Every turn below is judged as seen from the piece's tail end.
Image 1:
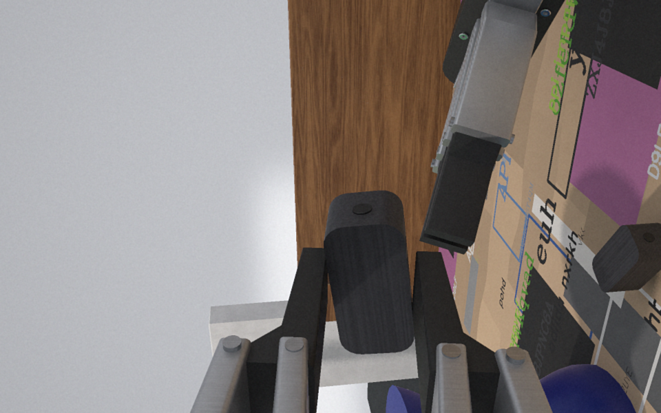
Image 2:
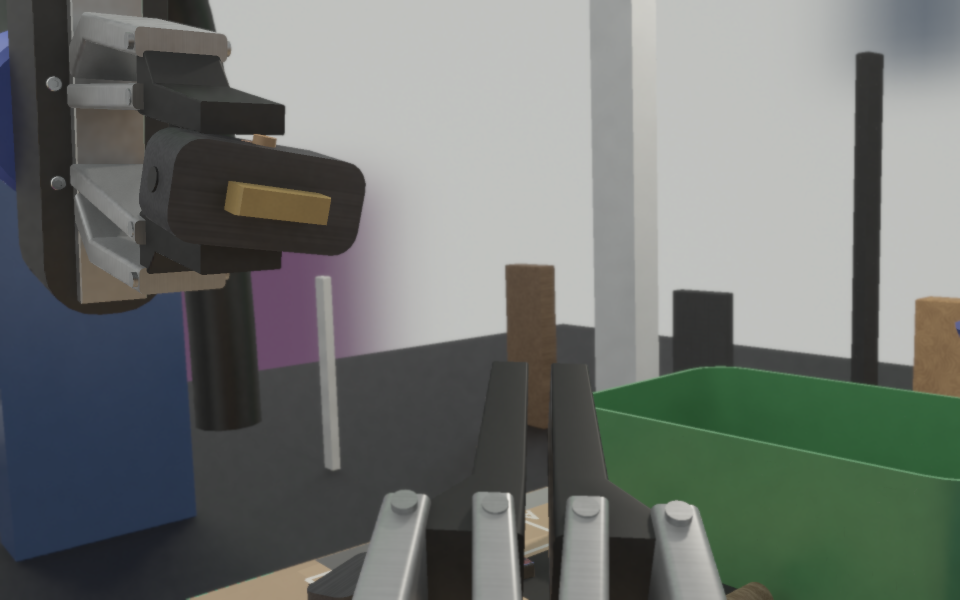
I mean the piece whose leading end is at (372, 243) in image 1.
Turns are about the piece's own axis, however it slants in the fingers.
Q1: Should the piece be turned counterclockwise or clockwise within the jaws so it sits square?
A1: Clockwise

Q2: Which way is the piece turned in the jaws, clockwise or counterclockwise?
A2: Counterclockwise
